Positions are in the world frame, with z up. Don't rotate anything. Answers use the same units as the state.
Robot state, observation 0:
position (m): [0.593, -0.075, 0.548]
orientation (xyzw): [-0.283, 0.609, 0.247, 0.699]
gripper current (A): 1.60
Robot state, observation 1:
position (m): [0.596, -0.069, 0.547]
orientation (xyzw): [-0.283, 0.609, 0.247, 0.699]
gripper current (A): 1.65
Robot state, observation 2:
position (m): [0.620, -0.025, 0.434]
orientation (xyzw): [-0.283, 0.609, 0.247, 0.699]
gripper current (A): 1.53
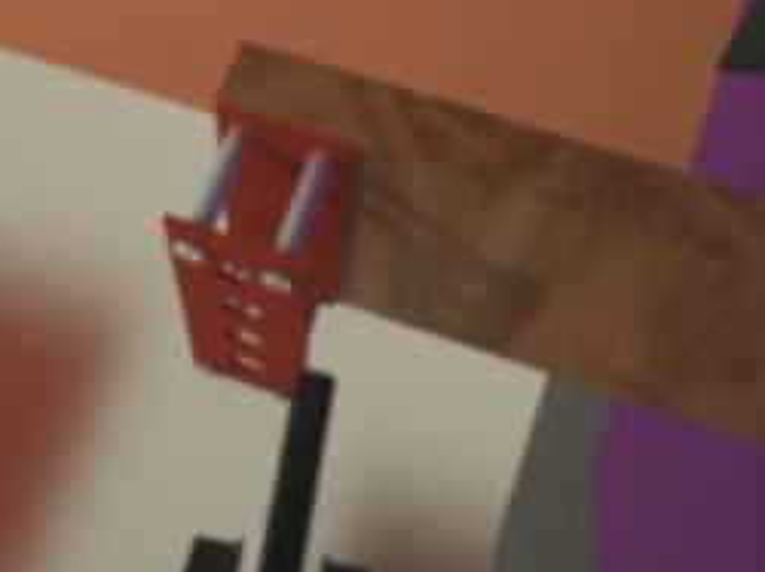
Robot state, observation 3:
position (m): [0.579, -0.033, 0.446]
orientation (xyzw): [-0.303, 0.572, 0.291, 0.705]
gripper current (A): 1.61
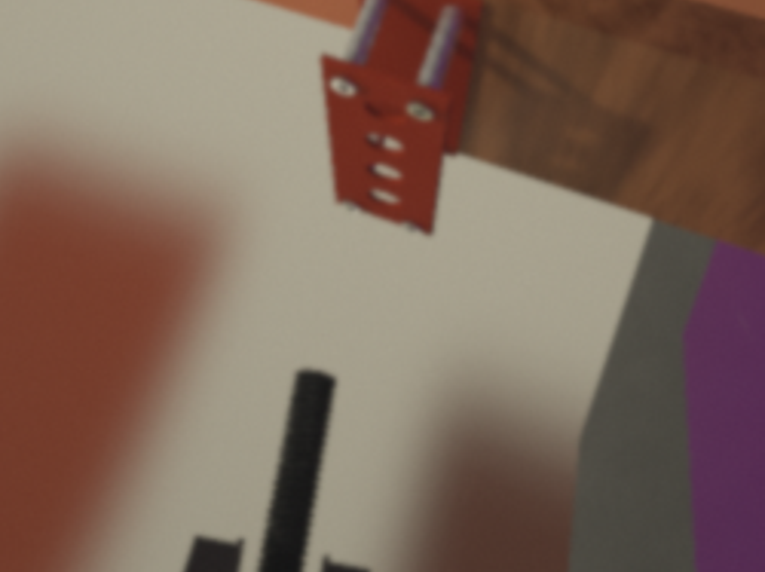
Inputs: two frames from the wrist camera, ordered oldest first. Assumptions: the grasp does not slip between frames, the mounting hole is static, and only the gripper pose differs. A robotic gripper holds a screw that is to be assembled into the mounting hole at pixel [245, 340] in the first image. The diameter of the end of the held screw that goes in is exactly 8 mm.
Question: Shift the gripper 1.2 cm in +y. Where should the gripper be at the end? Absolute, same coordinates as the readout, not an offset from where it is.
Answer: [0.579, -0.021, 0.446]
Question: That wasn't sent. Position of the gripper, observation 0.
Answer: [0.593, -0.075, 0.548]
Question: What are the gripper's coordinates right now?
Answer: [0.579, -0.033, 0.446]
